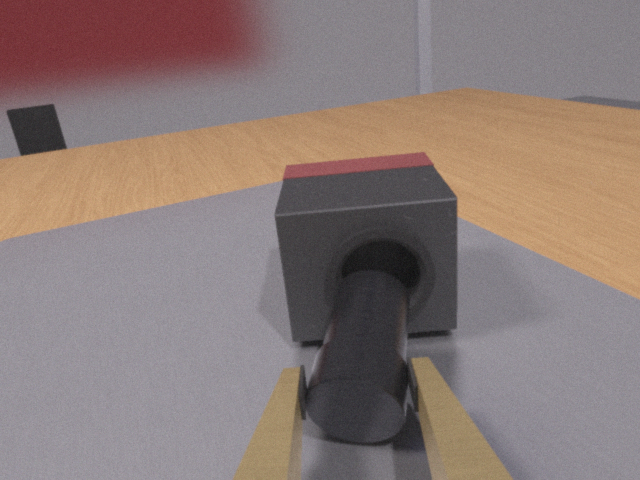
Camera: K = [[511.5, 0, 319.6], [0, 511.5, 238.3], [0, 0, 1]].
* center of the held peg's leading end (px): [372, 299]
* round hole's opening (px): [380, 279]
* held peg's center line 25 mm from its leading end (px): [364, 347]
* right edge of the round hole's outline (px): [421, 272]
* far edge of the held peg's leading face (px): [379, 325]
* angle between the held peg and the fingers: 17°
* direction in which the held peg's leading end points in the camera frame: [0.19, -0.58, 0.79]
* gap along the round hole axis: 6 mm
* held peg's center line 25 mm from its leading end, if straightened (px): [378, 335]
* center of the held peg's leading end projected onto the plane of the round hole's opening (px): [371, 291]

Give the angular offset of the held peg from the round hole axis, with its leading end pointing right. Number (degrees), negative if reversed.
+13

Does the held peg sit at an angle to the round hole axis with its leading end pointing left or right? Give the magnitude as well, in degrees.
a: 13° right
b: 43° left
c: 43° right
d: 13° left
a

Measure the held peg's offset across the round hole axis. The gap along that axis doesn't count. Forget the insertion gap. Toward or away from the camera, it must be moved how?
Toward the camera

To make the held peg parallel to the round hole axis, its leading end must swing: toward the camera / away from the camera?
away

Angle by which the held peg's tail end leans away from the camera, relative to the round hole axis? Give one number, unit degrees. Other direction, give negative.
+11

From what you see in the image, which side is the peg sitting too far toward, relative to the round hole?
The left

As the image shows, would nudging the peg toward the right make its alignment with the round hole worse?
No
